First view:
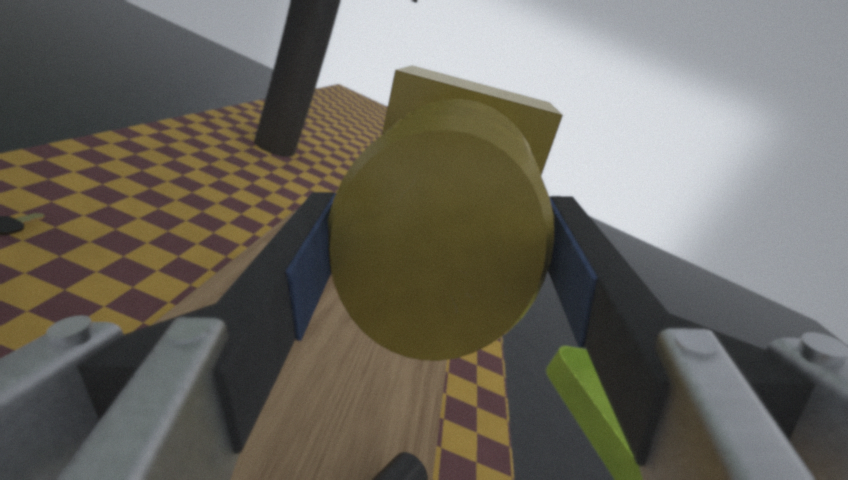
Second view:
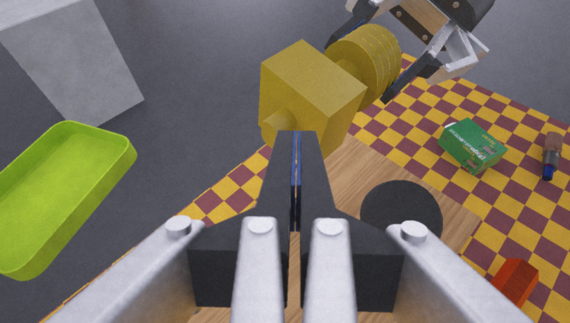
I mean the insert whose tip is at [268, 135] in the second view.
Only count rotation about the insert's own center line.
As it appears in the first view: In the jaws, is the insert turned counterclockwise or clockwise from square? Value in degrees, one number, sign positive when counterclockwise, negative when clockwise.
-13
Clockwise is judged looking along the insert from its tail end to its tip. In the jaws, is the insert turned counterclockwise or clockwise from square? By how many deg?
clockwise, 13 degrees
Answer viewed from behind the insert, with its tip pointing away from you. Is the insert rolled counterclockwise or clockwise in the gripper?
clockwise
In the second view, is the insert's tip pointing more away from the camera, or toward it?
toward
